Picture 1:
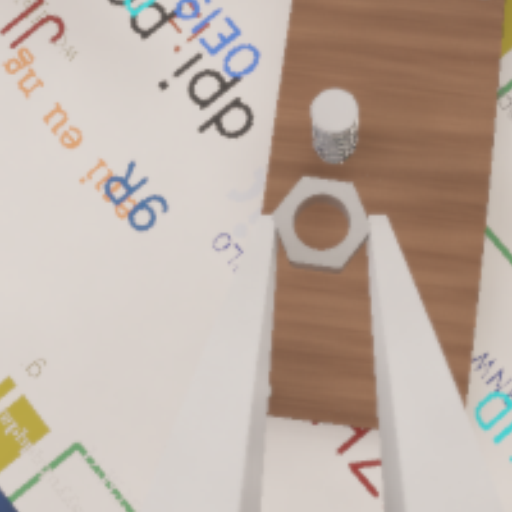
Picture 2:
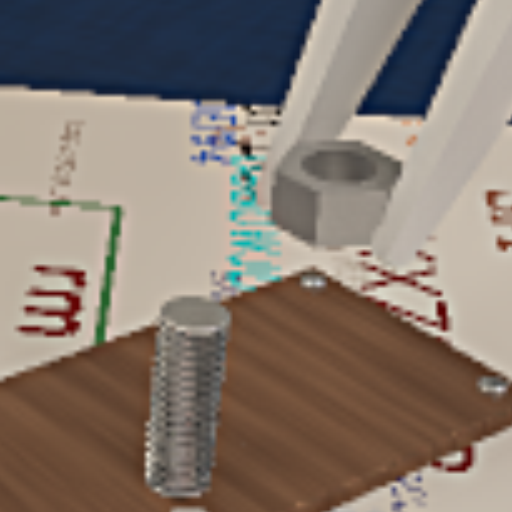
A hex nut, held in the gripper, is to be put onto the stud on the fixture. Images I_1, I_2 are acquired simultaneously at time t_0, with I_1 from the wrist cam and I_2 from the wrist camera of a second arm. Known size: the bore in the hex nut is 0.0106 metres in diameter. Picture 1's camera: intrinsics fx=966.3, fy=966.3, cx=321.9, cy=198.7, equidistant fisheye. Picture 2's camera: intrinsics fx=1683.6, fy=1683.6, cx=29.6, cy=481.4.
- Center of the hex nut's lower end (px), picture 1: (321, 230)
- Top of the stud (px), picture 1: (334, 110)
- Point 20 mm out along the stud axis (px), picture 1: (335, 81)
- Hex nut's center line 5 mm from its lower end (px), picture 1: (321, 225)
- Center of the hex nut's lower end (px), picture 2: (332, 221)
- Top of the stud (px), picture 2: (194, 312)
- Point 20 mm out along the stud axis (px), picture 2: (209, 177)
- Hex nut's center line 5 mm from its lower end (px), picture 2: (336, 189)
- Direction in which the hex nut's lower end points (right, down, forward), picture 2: [0.00, 0.80, 0.59]
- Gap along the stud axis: 6.5 mm
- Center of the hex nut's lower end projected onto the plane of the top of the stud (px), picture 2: (326, 261)
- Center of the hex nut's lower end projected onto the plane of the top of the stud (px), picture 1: (322, 235)

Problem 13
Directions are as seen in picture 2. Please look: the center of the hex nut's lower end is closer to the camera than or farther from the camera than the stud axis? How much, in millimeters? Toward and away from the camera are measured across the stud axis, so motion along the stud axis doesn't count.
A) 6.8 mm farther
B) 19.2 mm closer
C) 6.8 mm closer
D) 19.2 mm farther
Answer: D

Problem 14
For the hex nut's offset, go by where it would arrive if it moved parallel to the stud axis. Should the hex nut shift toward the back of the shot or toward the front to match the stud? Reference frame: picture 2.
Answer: Toward the front

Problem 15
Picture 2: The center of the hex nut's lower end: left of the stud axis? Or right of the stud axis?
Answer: Right

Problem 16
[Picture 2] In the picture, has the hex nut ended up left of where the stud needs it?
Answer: No

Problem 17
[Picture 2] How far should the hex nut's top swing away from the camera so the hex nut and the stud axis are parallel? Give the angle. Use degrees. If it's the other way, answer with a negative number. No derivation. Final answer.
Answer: 1
